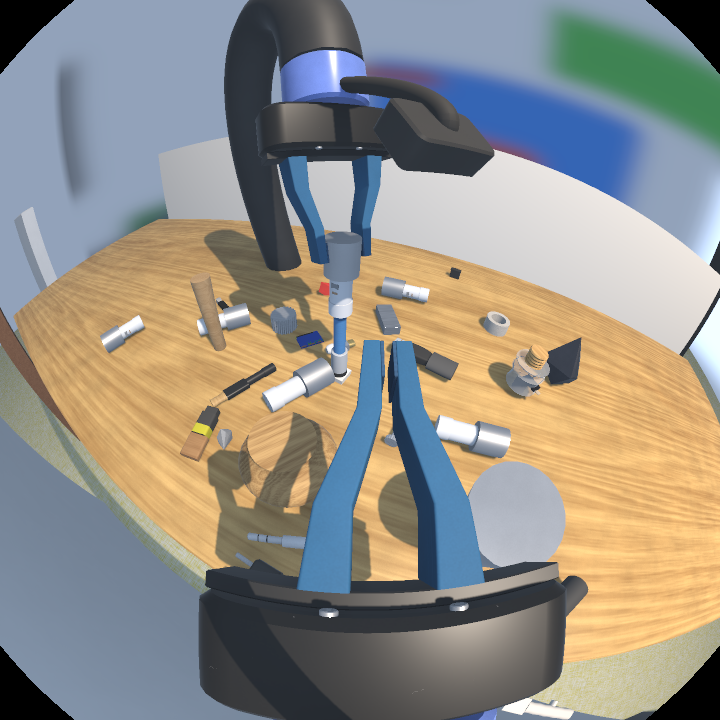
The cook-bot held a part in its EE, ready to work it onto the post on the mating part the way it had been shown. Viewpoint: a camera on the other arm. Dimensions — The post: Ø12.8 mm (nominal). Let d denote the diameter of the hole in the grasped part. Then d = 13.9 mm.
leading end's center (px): [340, 311]
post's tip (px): [340, 317]
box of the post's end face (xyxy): [333, 313, 346, 321]
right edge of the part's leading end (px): [352, 311]
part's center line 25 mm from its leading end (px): [340, 289]
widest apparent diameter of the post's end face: 13 px
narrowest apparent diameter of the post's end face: 8 px
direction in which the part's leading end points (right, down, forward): [-0.06, 0.71, 0.70]
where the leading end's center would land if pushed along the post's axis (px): [340, 317]
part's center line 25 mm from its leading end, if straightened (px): [340, 289]
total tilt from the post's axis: 0°
